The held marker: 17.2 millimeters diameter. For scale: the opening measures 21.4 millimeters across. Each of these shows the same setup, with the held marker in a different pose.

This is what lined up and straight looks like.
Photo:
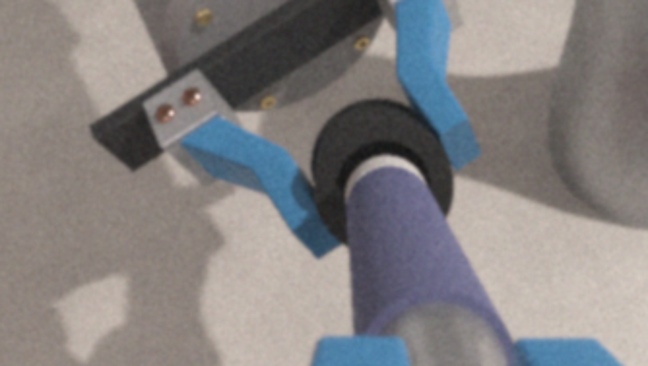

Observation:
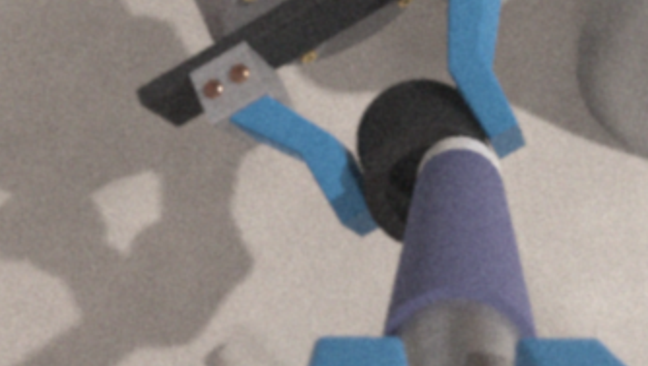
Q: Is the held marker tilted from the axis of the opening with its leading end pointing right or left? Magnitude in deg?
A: right, 5°
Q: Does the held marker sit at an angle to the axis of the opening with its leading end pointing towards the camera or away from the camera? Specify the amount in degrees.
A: away, 12°
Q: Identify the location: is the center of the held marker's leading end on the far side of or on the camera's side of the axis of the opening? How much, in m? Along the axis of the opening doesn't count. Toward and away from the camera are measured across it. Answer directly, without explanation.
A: camera's side, 0.007 m
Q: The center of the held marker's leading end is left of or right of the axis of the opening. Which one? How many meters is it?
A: right, 0.007 m
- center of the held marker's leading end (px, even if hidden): (459, 176)
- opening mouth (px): (432, 189)
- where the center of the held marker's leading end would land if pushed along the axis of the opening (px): (452, 154)

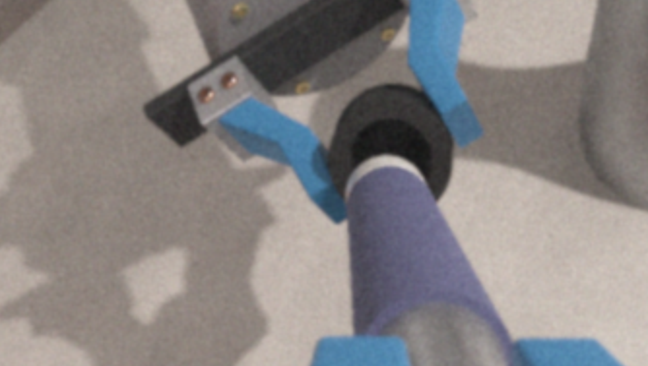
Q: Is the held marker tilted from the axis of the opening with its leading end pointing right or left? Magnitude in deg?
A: left, 6°
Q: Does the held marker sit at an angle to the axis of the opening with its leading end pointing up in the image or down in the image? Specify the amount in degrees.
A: 0°
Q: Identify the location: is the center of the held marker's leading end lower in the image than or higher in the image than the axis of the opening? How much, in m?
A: lower, 0.002 m
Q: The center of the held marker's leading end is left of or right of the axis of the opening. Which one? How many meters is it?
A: 0.000 m
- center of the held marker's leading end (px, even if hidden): (385, 195)
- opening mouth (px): (390, 160)
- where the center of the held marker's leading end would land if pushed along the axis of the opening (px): (390, 168)

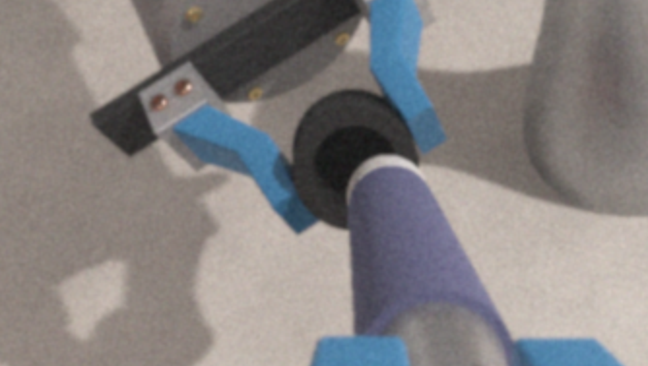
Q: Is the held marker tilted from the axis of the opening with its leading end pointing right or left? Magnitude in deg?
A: 0°
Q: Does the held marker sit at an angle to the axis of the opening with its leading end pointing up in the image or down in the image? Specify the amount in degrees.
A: 0°
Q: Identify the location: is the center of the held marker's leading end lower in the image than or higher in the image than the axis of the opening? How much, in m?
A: lower, 0.001 m
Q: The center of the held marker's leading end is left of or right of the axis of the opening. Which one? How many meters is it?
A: right, 0.006 m
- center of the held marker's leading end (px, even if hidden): (387, 194)
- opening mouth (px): (355, 168)
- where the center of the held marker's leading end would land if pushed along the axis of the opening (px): (380, 171)

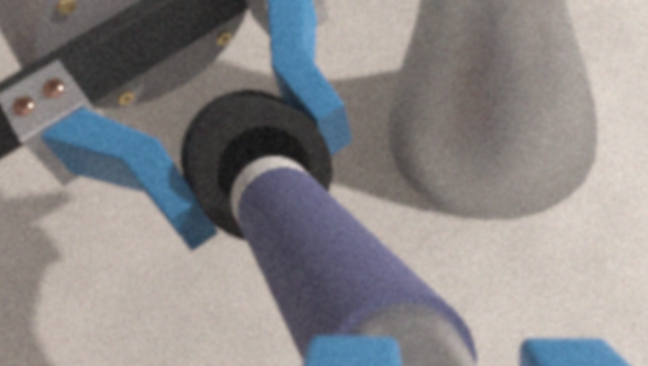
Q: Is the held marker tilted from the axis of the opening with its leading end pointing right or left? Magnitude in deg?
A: 0°
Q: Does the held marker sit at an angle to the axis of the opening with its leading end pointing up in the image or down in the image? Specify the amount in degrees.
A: up, 2°
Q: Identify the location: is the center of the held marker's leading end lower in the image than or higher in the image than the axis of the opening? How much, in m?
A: lower, 0.003 m
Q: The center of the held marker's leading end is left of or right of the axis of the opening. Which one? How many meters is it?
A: 0.000 m
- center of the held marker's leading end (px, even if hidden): (271, 196)
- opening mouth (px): (264, 173)
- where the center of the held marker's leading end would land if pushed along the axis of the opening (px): (263, 186)

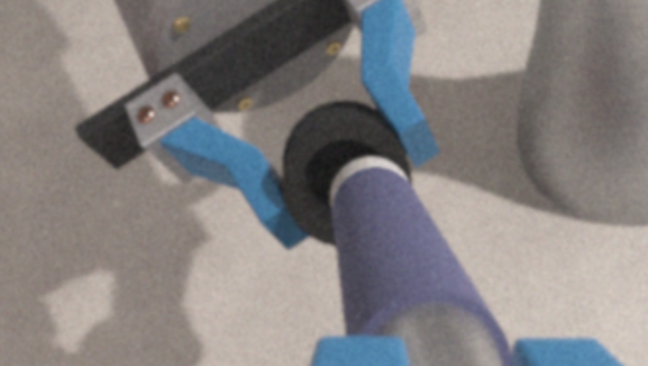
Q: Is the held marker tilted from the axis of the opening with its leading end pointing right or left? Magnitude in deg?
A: left, 1°
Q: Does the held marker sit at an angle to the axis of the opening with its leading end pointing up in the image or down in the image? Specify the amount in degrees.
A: 0°
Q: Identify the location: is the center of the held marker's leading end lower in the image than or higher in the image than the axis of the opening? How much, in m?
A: higher, 0.002 m
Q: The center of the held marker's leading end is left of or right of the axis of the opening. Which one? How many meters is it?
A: right, 0.005 m
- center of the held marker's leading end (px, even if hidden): (370, 196)
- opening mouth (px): (346, 183)
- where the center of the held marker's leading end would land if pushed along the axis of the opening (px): (365, 176)

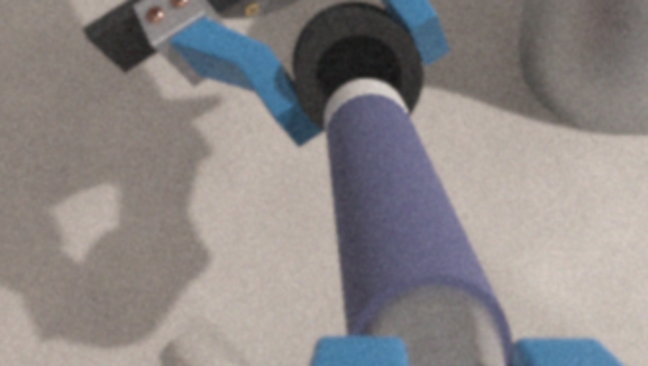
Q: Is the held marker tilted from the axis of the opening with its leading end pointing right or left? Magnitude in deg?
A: left, 1°
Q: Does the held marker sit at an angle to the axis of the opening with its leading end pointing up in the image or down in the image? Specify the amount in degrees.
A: up, 5°
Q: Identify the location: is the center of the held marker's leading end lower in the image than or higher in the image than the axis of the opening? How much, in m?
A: lower, 0.005 m
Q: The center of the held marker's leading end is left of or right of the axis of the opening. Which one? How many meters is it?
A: 0.000 m
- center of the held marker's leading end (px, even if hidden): (365, 117)
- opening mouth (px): (359, 78)
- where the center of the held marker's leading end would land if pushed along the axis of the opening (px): (359, 96)

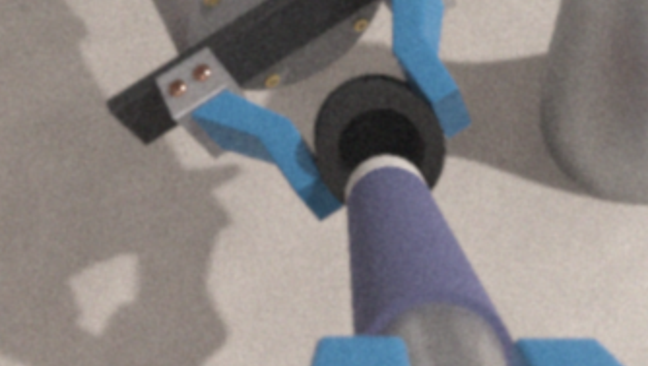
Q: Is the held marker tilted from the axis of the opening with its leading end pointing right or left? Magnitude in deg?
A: 0°
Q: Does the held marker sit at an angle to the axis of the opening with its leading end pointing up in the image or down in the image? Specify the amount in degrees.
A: 0°
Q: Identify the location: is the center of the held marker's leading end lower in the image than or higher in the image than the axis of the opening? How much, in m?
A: lower, 0.006 m
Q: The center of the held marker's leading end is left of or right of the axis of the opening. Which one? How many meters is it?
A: 0.000 m
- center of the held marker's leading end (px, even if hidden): (385, 195)
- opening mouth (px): (380, 152)
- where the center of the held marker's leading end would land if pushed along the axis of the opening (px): (380, 175)
